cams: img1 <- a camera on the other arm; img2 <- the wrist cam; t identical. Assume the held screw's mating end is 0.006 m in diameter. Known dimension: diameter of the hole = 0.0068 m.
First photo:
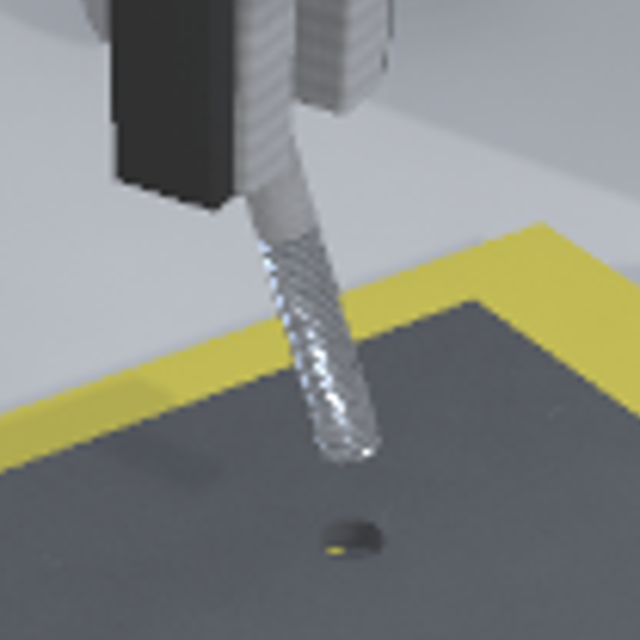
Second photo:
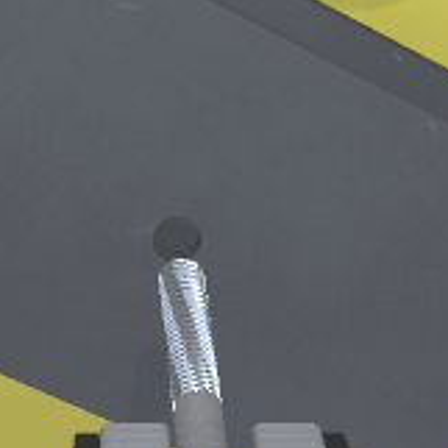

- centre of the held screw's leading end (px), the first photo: (352, 448)
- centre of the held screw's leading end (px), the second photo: (181, 274)
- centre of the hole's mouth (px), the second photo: (177, 239)
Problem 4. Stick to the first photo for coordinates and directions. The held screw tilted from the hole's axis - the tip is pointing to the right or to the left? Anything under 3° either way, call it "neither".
right
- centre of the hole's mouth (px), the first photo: (351, 539)
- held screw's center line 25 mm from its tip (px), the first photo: (283, 214)
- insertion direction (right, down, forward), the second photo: [0.00, -0.57, 0.82]
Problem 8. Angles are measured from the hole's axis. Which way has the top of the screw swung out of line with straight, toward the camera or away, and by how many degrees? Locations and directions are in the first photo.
Away from the camera, 6°
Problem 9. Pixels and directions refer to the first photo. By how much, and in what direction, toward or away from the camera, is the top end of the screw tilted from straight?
6° away from the camera
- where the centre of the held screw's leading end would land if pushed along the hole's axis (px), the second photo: (177, 239)
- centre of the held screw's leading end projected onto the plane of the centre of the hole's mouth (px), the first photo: (351, 539)
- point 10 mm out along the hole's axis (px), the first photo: (352, 455)
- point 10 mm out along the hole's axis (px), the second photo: (180, 271)
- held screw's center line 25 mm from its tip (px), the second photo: (197, 413)
